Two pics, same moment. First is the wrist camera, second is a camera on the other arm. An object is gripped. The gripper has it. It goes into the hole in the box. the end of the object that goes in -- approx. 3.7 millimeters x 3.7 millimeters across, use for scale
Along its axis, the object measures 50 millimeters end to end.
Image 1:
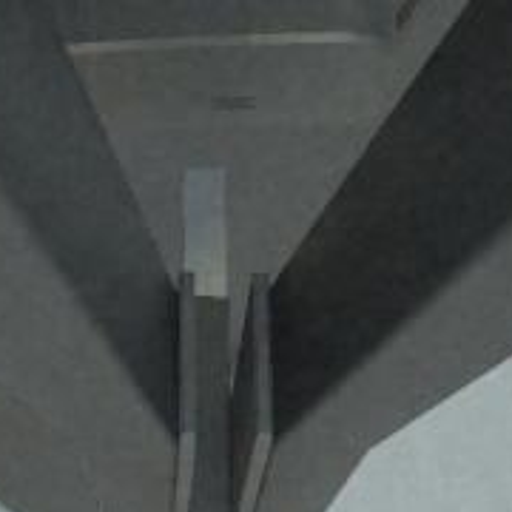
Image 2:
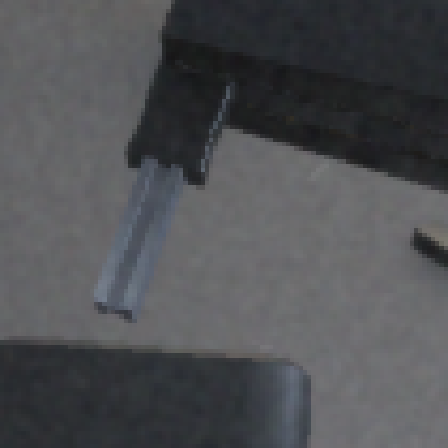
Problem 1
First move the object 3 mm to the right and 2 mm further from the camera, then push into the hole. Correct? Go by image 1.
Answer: No. Swing the object's tail end 15° further from the camera, pivoting on its tip. Turn it 7° anticlockwise, as seen from its tail end. Then make that move, and slide it straight in.

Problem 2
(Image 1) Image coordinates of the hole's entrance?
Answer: x=235, y=103

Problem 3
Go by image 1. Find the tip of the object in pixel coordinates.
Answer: x=203, y=177

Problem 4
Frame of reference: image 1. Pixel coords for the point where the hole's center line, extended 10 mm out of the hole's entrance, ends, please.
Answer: x=238, y=201

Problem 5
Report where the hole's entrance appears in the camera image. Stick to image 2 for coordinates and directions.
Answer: x=84, y=387

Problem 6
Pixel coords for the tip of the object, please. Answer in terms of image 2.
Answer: x=114, y=311

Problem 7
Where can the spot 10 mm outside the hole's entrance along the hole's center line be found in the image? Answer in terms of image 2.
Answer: x=94, y=276

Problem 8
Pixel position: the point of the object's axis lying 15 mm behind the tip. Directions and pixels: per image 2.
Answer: x=167, y=163

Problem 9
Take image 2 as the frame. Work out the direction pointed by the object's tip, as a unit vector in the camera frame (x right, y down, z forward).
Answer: [-0.29, 0.86, -0.42]

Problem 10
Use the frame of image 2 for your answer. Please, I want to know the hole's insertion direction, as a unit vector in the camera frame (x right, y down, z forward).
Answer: [-0.05, 0.90, -0.43]

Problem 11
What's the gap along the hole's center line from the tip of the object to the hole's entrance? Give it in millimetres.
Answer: 8 mm

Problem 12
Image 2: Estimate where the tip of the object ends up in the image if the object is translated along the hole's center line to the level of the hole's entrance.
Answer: x=106, y=398

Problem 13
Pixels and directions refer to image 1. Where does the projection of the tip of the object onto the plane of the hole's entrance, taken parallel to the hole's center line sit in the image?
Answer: x=201, y=99

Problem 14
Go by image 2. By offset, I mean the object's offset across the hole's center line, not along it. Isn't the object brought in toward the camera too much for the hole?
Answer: No

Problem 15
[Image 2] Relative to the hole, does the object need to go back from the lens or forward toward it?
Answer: Forward toward the lens, 3 mm.

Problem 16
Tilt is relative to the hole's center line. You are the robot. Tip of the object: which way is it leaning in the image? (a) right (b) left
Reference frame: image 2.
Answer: b

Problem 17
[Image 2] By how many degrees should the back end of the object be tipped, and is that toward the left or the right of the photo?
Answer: 15°, toward the left.
